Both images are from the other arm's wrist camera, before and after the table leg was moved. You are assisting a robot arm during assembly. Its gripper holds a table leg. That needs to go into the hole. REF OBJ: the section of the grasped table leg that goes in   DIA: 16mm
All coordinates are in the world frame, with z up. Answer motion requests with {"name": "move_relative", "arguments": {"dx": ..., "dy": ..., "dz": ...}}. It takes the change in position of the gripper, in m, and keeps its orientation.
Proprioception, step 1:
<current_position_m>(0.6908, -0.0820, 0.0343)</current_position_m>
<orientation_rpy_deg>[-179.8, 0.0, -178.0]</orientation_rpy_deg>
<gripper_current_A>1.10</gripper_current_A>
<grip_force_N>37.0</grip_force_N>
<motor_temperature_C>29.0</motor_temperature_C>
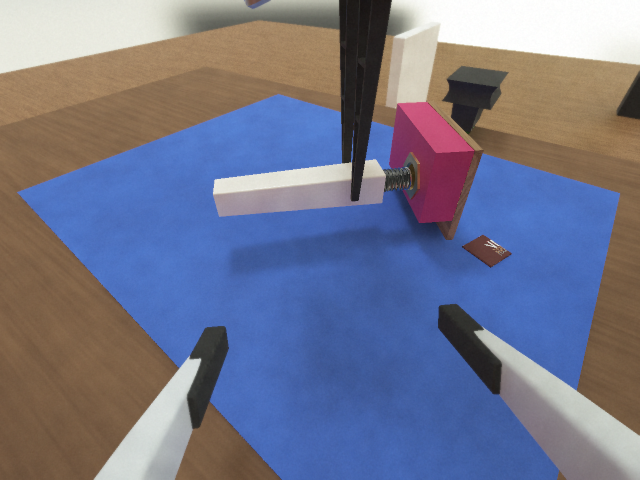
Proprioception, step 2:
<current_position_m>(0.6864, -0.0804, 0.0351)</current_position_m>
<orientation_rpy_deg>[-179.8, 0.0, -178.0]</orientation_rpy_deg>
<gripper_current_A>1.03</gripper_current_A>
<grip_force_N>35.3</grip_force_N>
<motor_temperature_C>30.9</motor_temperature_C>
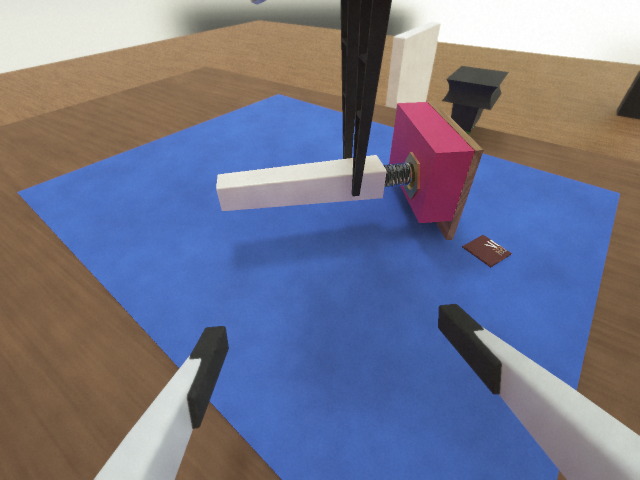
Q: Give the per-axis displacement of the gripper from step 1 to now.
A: (-0.0044, 0.0016, 0.0008)
